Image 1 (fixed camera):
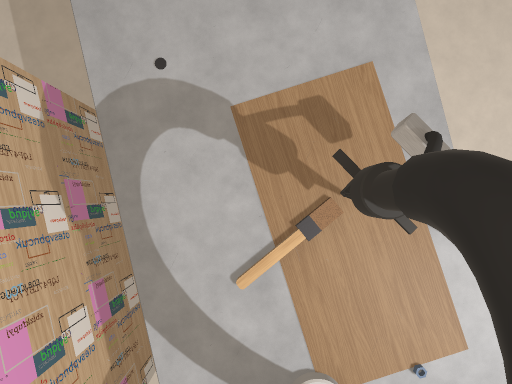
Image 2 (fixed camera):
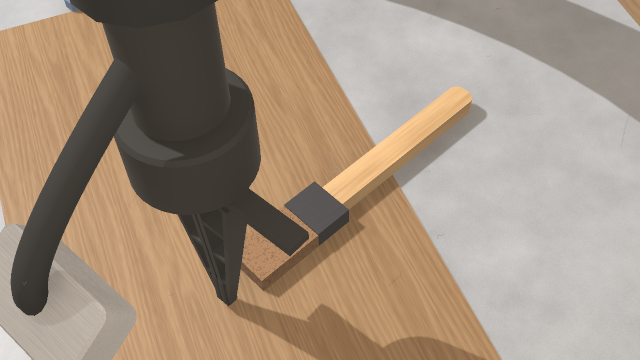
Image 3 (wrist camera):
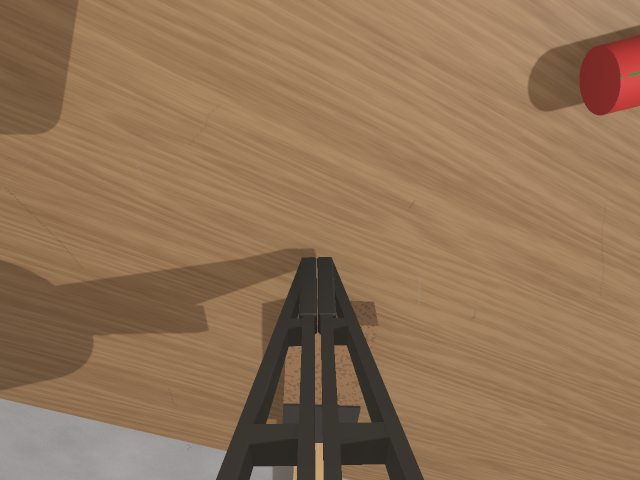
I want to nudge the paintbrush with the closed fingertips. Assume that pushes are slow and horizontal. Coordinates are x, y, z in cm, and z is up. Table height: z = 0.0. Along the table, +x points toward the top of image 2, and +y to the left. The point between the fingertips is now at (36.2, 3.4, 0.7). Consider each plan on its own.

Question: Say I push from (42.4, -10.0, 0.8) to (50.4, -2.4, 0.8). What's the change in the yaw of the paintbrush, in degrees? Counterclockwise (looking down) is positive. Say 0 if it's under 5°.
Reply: 38

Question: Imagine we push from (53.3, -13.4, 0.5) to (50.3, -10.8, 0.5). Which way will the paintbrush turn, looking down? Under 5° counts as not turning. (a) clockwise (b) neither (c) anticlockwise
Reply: b

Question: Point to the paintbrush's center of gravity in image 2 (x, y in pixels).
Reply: (349, 187)

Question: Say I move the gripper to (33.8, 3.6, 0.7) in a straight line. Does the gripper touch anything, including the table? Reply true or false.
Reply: false

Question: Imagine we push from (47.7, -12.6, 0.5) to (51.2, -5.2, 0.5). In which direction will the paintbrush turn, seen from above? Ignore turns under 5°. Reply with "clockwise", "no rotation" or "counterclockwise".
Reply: counterclockwise

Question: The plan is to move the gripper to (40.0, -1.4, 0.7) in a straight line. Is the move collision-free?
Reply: No
